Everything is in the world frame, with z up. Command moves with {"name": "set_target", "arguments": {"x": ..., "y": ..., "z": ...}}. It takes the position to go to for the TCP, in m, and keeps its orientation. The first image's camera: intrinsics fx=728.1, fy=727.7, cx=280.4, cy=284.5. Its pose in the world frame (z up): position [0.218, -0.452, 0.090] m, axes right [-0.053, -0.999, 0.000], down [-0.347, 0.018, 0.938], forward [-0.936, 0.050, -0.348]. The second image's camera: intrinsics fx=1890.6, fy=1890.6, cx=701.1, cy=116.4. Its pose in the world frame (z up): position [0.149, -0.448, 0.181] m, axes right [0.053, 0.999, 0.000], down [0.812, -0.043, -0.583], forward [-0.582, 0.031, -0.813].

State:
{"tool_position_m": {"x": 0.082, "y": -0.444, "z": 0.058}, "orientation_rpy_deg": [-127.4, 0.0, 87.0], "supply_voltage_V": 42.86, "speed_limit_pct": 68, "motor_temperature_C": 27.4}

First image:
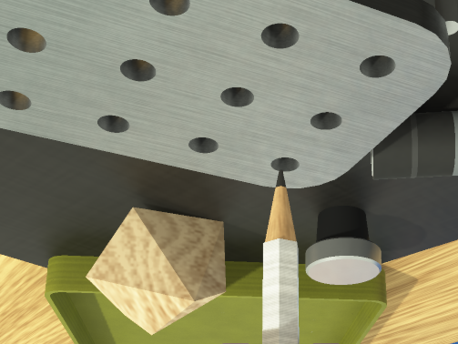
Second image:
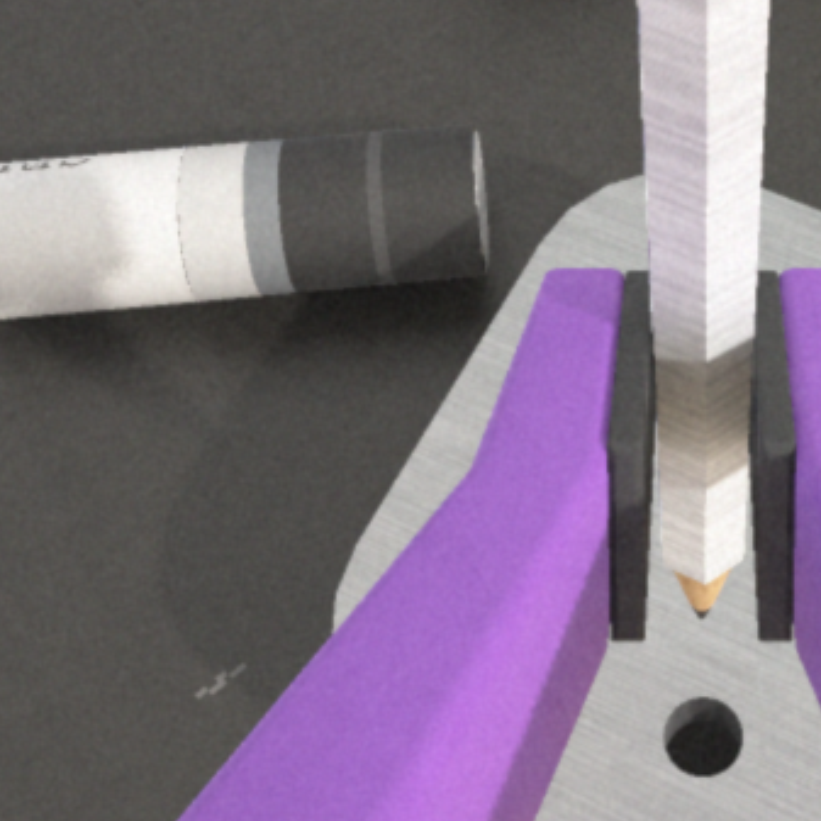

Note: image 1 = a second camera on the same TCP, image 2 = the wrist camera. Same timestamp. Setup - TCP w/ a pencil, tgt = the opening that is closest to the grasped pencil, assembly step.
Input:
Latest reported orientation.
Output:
[-127.4, 0.0, 87.0]

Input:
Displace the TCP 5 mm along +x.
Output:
{"name": "set_target", "arguments": {"x": 0.087, "y": -0.444, "z": 0.058}}

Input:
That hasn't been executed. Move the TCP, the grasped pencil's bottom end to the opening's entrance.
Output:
{"name": "set_target", "arguments": {"x": 0.082, "y": -0.444, "z": 0.025}}
